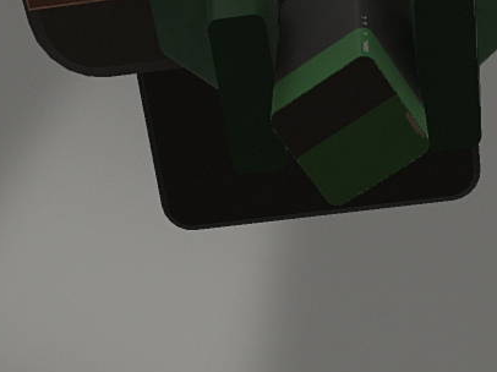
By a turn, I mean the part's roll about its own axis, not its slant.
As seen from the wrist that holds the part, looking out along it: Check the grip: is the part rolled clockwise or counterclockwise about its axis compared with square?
clockwise
